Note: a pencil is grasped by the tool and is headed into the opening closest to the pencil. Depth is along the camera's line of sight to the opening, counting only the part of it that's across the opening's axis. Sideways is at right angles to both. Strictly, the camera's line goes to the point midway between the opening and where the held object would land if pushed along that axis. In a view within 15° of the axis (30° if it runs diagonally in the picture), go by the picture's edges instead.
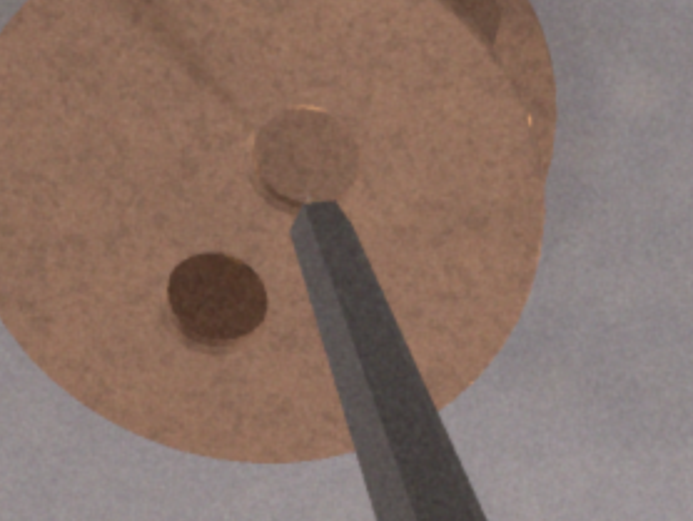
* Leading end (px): (310, 199)
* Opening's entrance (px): (304, 161)
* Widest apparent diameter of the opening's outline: 109 px
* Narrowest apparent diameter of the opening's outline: 98 px
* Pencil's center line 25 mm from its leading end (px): (330, 253)
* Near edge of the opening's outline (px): (326, 116)
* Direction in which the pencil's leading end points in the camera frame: [-0.27, -0.11, 0.96]
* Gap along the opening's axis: 6.3 mm
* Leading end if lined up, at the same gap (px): (294, 181)
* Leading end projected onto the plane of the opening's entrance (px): (319, 179)
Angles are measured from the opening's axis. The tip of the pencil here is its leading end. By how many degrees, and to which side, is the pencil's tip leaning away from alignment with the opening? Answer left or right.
10 degrees, left
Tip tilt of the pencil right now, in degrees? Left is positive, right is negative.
+10°
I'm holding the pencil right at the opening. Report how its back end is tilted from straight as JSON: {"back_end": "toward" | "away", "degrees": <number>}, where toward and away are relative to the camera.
{"back_end": "toward", "degrees": 16}
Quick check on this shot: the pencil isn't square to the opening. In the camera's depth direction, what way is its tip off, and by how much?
Away from the camera, 16°
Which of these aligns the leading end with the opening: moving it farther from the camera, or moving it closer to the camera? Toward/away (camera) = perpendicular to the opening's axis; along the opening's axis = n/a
Closer
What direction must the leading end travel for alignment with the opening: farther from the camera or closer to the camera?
Closer
